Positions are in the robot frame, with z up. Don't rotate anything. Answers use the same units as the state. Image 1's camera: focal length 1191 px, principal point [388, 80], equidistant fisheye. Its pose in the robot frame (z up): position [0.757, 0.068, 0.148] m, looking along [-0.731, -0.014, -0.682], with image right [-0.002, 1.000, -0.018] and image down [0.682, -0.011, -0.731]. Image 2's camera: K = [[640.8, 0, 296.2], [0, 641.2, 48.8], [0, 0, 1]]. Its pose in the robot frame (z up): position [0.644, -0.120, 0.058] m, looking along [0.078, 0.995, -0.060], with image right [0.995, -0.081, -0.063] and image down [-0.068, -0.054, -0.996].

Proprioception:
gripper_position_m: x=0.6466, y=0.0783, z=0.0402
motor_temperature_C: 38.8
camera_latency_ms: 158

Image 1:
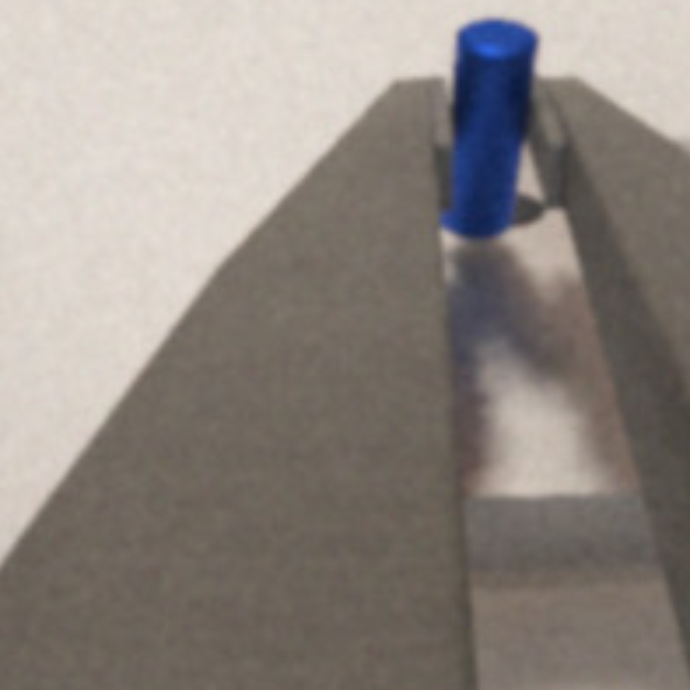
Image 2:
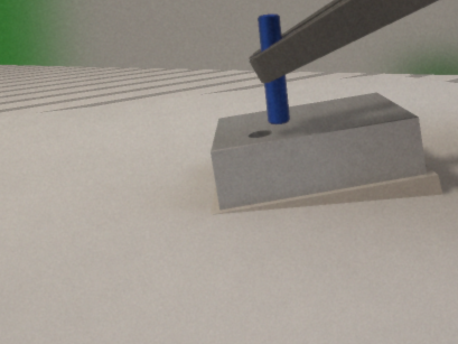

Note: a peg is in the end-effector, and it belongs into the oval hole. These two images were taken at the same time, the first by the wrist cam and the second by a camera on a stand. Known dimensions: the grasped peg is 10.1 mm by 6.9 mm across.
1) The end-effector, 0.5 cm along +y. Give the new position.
x=0.6466, y=0.0833, z=0.0402
